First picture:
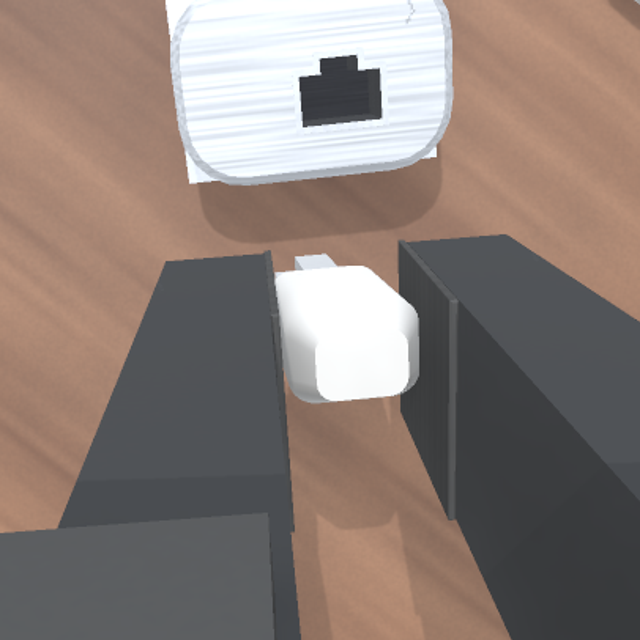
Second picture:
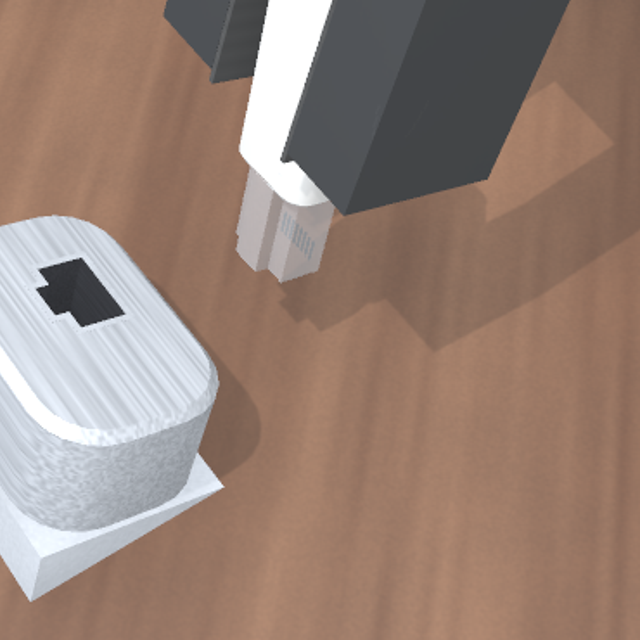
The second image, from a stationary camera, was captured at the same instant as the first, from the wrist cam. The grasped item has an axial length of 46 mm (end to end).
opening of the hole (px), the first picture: (340, 98)
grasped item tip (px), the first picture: (312, 289)
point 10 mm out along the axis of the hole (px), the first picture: (348, 100)
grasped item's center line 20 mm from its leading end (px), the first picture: (329, 316)
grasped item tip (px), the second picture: (276, 253)
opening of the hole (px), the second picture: (81, 291)
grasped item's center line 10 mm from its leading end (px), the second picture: (289, 198)
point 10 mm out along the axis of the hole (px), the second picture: (93, 238)
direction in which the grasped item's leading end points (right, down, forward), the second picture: [-0.15, 0.71, 0.69]
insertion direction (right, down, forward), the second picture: [-0.22, 0.68, 0.69]
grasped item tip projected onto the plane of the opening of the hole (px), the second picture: (268, 276)
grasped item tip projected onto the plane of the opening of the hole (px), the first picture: (310, 282)
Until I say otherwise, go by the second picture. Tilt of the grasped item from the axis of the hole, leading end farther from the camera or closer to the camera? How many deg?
0 degrees
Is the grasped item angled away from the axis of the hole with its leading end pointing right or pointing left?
right
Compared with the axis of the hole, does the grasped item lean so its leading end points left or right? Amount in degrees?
4 degrees right
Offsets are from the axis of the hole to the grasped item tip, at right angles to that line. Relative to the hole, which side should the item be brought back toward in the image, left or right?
Left
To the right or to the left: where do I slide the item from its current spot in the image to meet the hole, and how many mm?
To the left, 25.1 mm
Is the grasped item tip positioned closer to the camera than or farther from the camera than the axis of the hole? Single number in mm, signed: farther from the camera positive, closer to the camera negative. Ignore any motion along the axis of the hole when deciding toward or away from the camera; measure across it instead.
14.3
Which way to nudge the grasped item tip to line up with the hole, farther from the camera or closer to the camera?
closer
